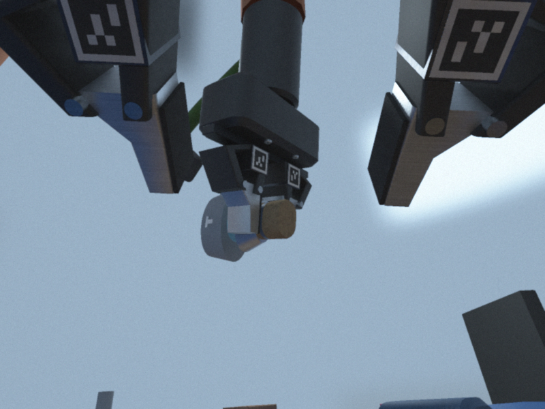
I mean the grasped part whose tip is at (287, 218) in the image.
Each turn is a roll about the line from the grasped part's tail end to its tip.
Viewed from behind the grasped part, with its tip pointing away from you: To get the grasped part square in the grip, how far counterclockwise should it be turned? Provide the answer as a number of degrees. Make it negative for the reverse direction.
-3
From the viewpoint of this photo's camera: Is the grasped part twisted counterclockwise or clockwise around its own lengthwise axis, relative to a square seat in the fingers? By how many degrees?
clockwise, 3 degrees
